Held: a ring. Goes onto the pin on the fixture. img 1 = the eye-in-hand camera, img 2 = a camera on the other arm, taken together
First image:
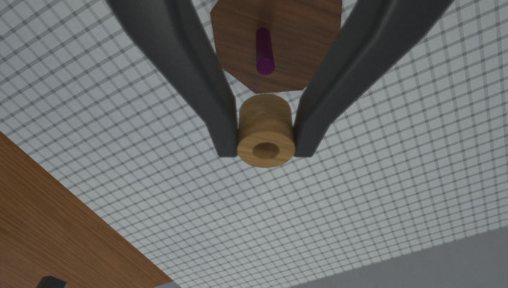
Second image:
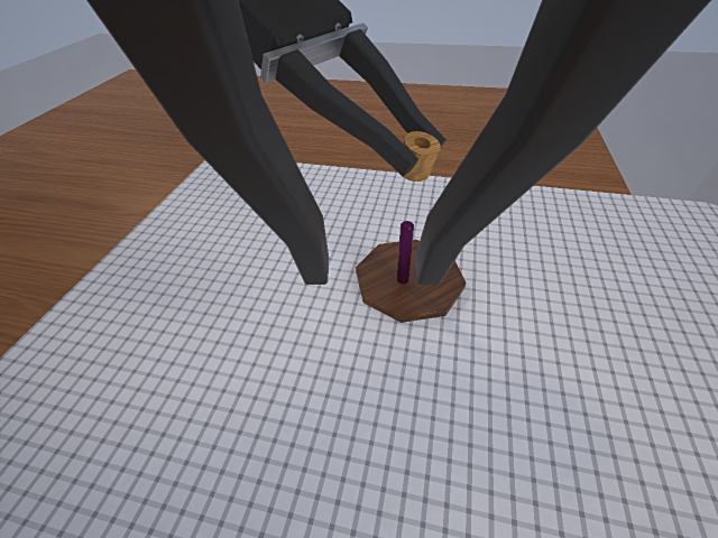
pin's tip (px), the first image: (265, 67)
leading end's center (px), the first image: (265, 113)
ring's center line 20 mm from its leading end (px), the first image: (266, 148)
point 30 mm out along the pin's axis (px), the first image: (267, 91)
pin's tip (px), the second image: (407, 224)
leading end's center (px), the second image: (412, 170)
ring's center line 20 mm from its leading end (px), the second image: (421, 145)
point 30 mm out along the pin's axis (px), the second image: (410, 190)
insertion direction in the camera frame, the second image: [0.03, 0.71, 0.70]
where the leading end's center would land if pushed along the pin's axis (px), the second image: (408, 226)
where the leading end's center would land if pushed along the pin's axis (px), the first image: (262, 71)

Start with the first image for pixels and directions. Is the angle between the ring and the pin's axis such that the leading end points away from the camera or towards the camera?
towards

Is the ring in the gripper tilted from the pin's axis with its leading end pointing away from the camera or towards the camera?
towards

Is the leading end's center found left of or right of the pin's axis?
left

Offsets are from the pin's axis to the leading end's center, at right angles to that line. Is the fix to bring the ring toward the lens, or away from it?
Toward the lens, 1.8 mm.

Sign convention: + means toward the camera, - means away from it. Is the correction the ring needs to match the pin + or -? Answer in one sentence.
The correction is +.

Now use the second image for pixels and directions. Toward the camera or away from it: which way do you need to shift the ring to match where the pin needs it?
Away

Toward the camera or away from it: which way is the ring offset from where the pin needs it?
Toward
